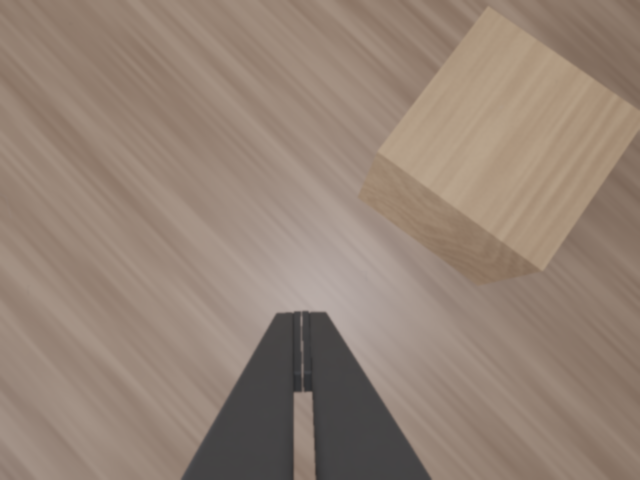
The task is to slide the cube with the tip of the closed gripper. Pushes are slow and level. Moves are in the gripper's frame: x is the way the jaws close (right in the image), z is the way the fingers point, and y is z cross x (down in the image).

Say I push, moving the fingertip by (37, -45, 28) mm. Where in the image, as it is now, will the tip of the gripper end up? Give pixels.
(418, 144)

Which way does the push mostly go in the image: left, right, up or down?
up

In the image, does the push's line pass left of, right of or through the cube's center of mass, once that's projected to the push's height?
Left of it

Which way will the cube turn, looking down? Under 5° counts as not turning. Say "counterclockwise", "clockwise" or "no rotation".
clockwise

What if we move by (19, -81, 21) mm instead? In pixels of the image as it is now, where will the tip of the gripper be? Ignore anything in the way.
(366, 18)

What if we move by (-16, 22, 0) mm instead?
(250, 383)

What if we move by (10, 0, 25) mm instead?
(329, 279)

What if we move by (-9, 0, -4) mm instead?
(269, 328)

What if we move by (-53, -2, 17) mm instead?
(133, 289)
